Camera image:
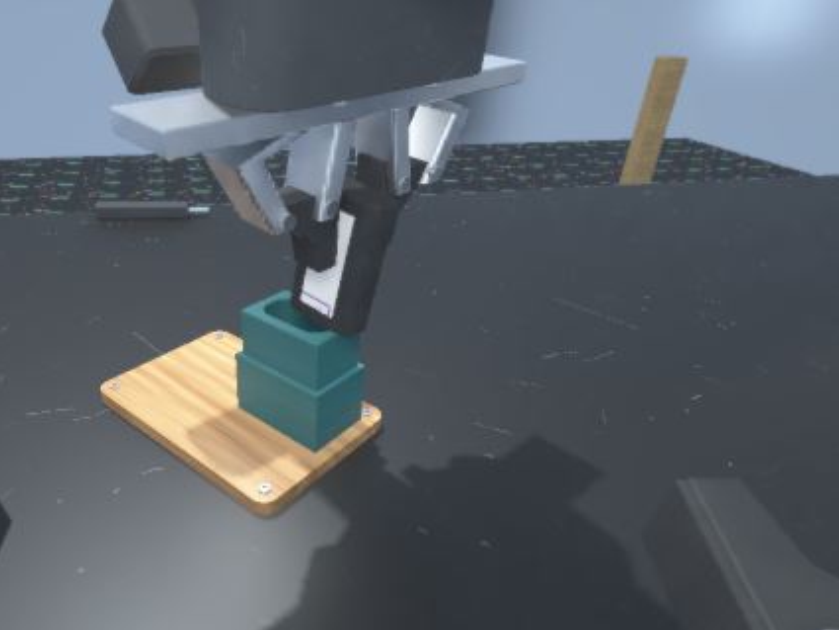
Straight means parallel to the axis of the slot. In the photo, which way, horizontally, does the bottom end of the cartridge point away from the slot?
Left

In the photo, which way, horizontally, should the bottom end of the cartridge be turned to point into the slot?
Right

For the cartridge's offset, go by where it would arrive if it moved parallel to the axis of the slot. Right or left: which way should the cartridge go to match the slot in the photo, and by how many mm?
Left, 9 mm

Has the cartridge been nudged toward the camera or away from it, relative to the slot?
Toward it

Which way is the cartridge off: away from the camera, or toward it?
toward

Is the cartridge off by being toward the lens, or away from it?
Toward the lens, 7 mm.

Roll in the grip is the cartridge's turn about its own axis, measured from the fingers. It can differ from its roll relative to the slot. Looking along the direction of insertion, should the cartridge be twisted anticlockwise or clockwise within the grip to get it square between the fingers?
clockwise

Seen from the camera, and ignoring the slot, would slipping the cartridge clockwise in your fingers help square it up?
Yes

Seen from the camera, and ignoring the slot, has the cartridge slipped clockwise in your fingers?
No
